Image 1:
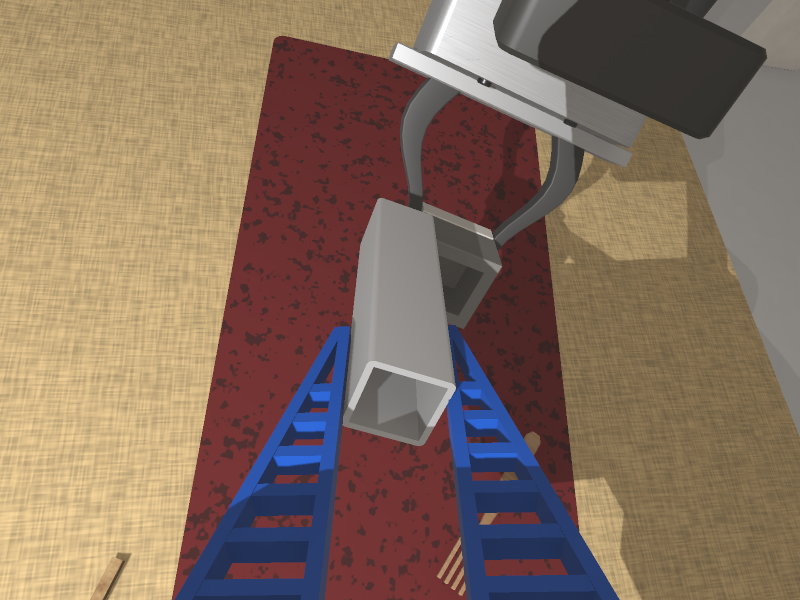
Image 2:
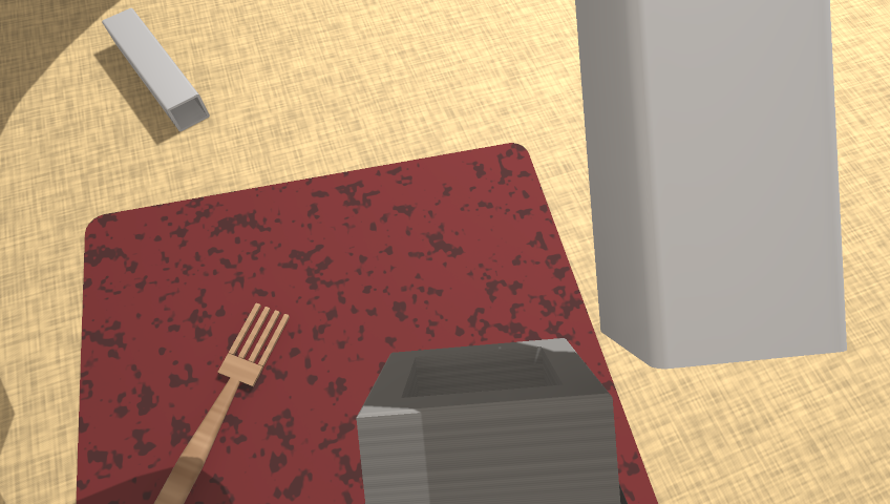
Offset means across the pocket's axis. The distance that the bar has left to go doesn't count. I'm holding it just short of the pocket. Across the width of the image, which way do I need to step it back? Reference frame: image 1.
To the right.

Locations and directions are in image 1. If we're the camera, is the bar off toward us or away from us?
toward us

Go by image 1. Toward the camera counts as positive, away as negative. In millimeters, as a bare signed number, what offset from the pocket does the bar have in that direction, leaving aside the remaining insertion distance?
26.4

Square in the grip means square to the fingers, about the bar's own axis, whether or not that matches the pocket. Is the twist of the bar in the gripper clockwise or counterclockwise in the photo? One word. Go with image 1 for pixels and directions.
clockwise

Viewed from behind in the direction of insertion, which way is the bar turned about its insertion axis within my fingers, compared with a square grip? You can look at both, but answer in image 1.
Clockwise

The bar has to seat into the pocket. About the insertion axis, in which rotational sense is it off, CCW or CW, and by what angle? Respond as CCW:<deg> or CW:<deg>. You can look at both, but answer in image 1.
CCW:3

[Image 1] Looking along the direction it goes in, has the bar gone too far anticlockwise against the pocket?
Yes

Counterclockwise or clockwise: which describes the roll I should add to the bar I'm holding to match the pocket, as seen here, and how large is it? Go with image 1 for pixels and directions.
Clockwise, 3°.
